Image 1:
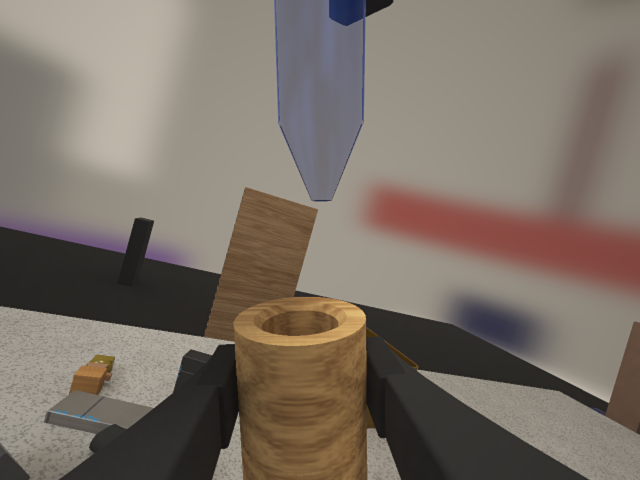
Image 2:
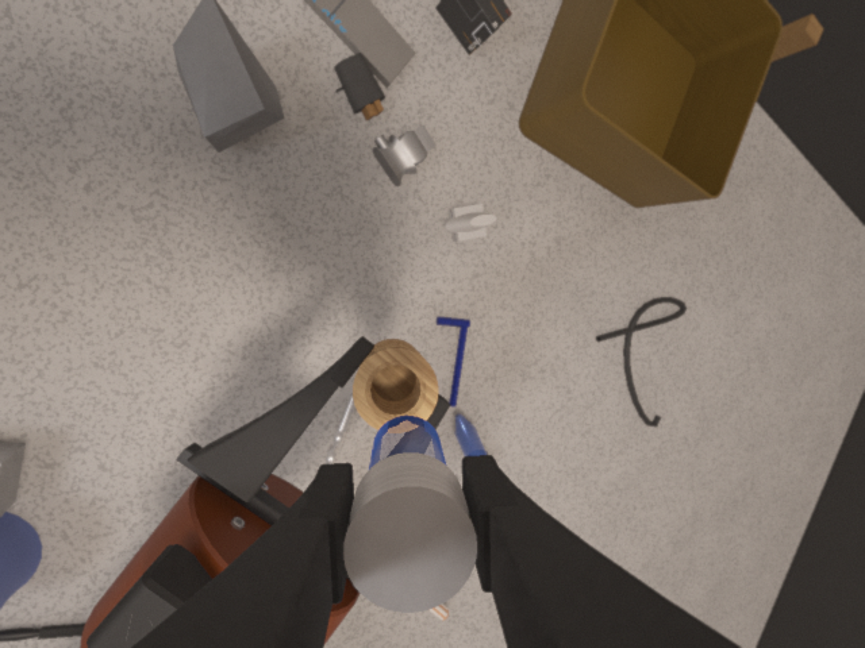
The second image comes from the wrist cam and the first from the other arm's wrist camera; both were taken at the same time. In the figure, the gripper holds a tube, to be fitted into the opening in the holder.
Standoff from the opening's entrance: 29.3 mm
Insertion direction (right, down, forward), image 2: [-0.09, -0.03, 1.00]
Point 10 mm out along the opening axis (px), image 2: (396, 395)

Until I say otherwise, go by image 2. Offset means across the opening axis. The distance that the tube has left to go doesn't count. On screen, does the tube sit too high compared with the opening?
No

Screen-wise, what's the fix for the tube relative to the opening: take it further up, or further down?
Take it further up on the screen.
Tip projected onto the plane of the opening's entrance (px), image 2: (402, 407)
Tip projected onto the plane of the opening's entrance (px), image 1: (324, 320)
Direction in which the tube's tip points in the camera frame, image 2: [-0.06, -0.09, 0.99]
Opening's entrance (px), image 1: (300, 316)
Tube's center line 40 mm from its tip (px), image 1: (319, 9)
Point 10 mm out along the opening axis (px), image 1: (298, 278)
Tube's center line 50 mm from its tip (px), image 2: (409, 511)
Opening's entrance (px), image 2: (395, 390)
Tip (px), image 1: (321, 200)

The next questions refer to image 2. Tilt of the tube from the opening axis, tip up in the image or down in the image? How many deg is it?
Up, 4°

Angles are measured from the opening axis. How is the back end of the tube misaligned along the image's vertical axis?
Tilted down
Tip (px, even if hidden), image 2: (406, 427)

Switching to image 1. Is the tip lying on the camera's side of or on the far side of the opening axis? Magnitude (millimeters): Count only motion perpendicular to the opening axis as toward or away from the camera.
Camera's side, 3.4 mm

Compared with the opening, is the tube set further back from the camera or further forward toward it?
Further forward
